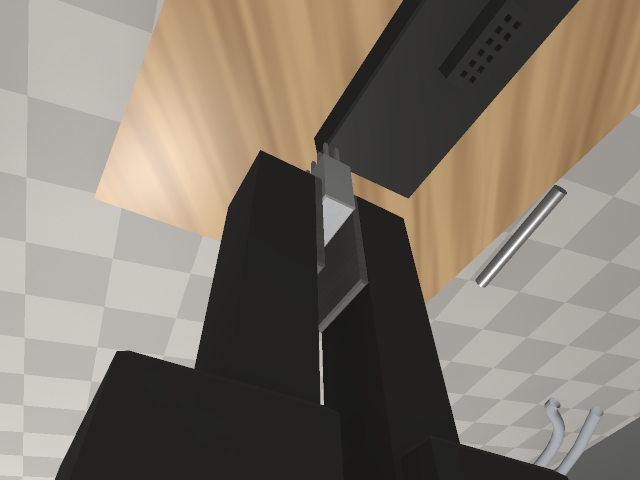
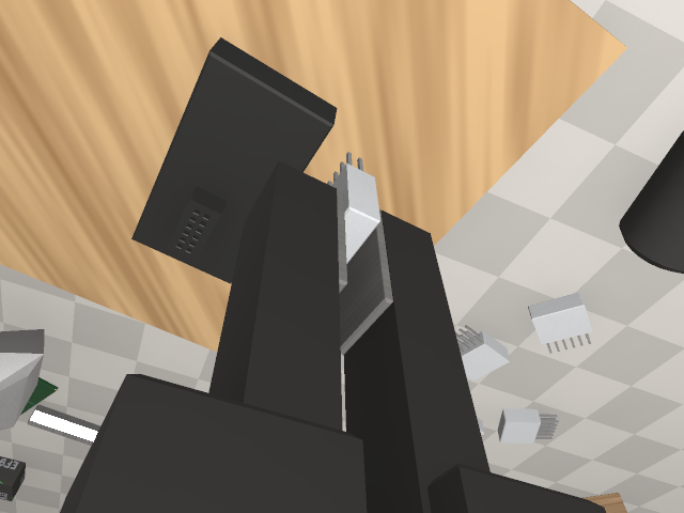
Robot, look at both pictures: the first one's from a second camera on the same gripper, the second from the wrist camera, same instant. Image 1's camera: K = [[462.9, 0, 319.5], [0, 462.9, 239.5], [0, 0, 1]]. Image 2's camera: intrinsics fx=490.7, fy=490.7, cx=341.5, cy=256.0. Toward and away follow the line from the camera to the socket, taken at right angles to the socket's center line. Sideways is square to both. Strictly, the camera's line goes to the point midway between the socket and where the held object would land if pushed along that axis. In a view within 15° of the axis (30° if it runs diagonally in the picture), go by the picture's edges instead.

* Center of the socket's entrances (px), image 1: (489, 50)
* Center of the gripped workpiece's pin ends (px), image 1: (315, 169)
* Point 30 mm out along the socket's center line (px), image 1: (562, 120)
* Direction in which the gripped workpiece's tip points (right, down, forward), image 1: [-0.02, -0.66, 0.75]
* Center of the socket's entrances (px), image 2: (192, 231)
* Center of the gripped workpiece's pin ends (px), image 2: (338, 180)
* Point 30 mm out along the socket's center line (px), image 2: (148, 322)
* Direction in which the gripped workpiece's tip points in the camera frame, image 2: [-0.02, -0.66, 0.75]
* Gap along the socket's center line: 7.9 mm
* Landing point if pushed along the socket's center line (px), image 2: (340, 161)
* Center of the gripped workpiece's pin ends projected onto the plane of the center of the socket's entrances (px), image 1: (312, 150)

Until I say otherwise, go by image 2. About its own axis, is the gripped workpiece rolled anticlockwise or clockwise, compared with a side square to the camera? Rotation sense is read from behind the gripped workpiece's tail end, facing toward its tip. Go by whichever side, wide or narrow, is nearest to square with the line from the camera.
Clockwise

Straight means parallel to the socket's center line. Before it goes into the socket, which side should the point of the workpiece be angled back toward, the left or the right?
It should be angled back toward the right.

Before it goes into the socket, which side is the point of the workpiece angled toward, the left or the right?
It's angled toward the left.

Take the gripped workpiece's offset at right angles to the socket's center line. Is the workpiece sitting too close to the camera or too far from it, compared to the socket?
Too close
